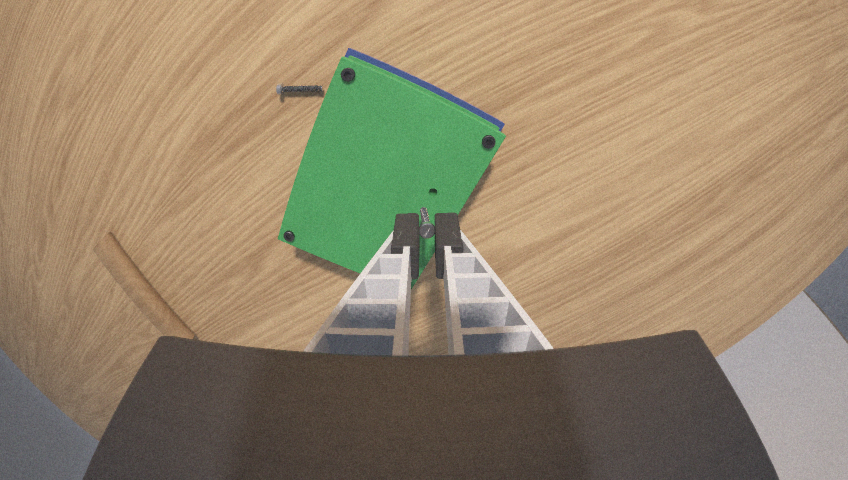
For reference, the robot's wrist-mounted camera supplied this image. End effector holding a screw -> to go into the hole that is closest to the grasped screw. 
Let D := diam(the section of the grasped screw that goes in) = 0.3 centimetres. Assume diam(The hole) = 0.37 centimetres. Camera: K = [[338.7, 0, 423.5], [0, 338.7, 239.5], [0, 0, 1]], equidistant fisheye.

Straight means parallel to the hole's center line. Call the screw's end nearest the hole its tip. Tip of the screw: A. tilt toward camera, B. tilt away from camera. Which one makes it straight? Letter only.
A

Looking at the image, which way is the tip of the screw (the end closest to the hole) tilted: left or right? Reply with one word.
left

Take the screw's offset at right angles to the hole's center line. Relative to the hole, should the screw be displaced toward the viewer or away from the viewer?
Toward the viewer

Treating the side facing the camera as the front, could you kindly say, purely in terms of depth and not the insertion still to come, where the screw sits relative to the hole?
Behind it

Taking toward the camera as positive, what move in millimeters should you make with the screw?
3.5 mm

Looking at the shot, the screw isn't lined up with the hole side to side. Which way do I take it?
Right

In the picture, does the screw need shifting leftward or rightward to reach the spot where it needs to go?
It needs shifting rightward.

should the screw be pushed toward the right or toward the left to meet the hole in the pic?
toward the right
